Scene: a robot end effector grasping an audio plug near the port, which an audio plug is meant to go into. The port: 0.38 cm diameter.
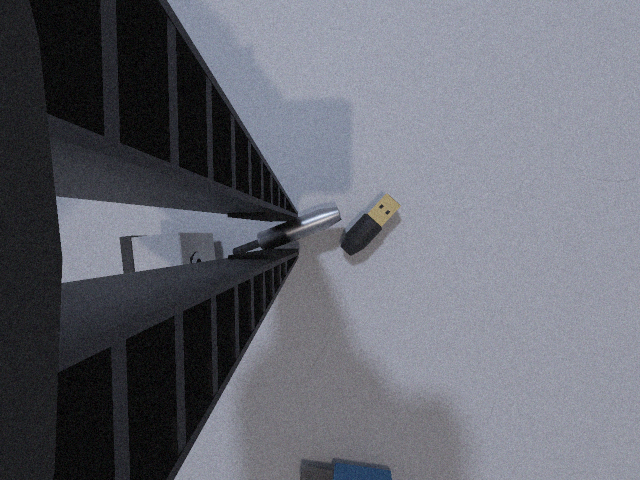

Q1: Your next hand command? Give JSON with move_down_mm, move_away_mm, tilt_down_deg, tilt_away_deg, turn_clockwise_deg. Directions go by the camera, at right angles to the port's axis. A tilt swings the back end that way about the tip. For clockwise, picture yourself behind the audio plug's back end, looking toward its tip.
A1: {"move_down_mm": 3.0, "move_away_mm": -9.9, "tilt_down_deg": 14, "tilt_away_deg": 3, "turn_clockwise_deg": 0}
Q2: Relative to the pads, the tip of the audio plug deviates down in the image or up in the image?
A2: Down
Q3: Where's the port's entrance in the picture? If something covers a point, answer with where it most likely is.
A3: (199, 262)
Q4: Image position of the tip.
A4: (233, 252)
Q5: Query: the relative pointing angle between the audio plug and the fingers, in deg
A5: 90°
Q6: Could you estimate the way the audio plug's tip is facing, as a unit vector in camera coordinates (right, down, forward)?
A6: [-0.93, 0.33, 0.18]
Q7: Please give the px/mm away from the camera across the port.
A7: 1.4
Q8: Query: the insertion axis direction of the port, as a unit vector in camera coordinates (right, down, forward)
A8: [-0.98, 0.10, 0.14]
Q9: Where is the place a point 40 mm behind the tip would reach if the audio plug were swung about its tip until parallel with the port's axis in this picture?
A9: (323, 243)
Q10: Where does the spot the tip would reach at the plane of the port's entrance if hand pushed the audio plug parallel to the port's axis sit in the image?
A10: (210, 254)
